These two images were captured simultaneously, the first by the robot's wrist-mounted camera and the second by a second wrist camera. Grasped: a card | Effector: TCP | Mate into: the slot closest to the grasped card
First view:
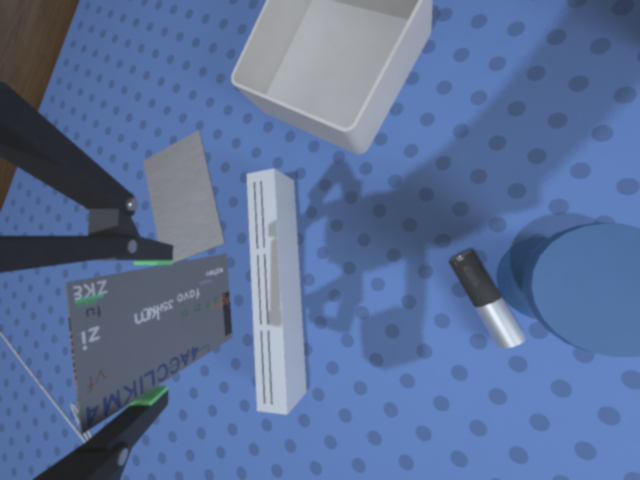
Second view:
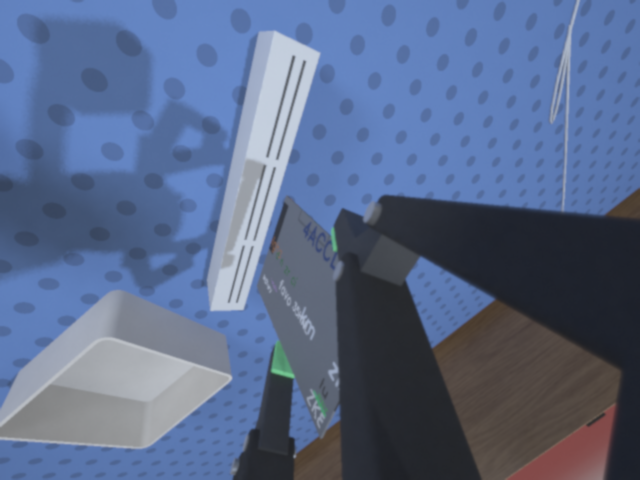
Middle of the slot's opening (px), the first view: [266, 288]
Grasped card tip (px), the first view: [229, 295]
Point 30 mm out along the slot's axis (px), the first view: [243, 293]
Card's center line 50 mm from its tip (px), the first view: [161, 323]
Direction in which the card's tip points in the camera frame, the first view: [0.33, -0.07, 0.94]
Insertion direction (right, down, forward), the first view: [0.34, 0.06, 0.94]
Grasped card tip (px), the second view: [271, 242]
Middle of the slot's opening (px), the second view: [254, 204]
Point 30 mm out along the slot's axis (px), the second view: [264, 228]
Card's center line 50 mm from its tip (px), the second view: [306, 298]
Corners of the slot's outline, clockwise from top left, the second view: [263, 165], [266, 166], [246, 239], [244, 239]
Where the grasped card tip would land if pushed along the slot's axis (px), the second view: [254, 204]
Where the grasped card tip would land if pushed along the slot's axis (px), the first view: [266, 288]
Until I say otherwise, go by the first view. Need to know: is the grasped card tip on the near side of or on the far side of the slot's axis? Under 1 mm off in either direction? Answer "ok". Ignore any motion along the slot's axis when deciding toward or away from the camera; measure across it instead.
ok
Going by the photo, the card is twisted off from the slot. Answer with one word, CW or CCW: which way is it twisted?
CW
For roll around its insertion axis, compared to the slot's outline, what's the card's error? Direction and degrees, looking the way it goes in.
Clockwise 4°
